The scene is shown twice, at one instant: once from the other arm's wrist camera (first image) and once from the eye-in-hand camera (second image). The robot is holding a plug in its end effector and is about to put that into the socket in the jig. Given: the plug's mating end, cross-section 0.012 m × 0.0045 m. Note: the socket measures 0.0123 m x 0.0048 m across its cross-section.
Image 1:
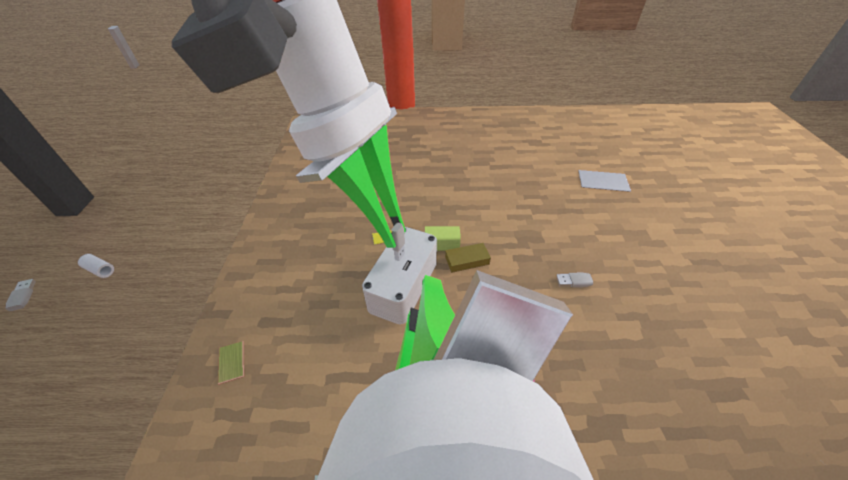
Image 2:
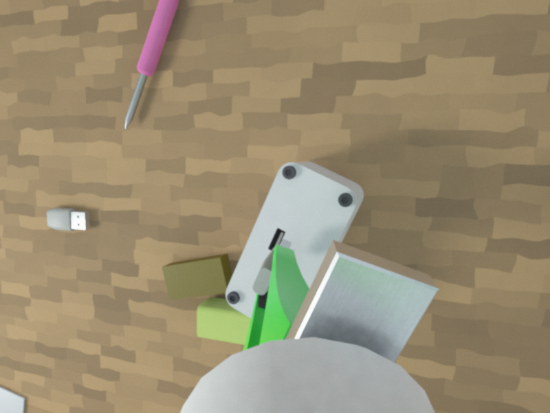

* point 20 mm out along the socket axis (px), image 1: [406, 250]
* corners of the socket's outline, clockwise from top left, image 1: [407, 259], [412, 261], [406, 271], [401, 269]
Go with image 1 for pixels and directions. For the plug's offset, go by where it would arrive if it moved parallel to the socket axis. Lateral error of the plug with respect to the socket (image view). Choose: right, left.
Left
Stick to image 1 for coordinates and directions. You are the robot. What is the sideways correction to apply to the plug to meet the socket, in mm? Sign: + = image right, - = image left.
+5.8 mm
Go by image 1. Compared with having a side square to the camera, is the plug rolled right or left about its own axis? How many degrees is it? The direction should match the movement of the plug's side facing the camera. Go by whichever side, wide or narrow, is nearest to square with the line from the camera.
left, 30°
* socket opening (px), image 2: [276, 240]
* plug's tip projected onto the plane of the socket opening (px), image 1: [400, 263]
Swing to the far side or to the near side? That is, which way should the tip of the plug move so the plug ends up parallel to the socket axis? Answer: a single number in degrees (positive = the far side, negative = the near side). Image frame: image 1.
10
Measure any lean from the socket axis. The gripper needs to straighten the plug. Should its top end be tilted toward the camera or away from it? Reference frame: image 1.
toward
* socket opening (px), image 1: [407, 265]
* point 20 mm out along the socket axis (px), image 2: [263, 248]
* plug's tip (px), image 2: [283, 250]
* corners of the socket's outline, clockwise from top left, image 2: [277, 227], [285, 231], [275, 253], [267, 248]
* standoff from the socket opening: 8.7 mm
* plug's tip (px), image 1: [399, 256]
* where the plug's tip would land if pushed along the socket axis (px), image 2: [288, 247]
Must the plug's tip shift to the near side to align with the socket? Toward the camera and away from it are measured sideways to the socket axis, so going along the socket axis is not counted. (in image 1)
yes
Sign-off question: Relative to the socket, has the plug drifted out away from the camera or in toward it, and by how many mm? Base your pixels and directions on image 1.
Out away from the camera, 3.3 mm
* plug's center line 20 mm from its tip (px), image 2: [271, 268]
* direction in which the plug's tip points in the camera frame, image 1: [0.04, 0.80, 0.60]
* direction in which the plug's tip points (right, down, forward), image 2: [0.28, -0.28, 0.92]
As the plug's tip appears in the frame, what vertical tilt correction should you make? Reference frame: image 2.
Tip tilted down
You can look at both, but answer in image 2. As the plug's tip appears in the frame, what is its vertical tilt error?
Tip tilted up
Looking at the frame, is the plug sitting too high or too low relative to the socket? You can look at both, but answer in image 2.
Too low
